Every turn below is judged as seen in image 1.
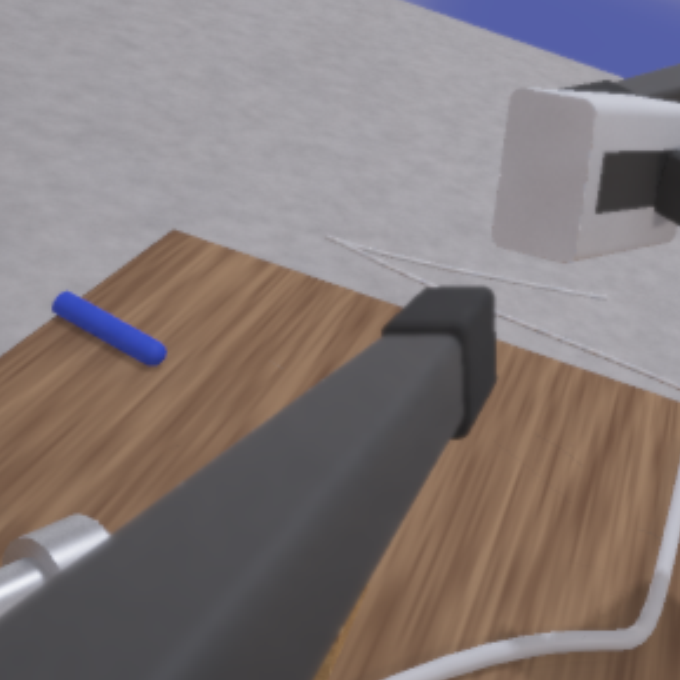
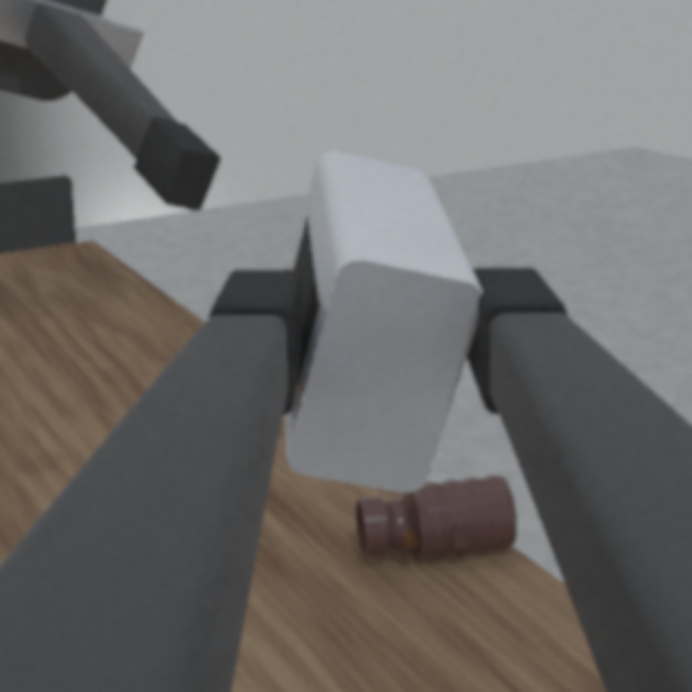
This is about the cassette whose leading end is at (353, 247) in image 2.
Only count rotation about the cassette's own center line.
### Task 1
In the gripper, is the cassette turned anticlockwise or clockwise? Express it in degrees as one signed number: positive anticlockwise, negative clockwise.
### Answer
15

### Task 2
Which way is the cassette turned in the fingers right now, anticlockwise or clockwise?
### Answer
Anticlockwise
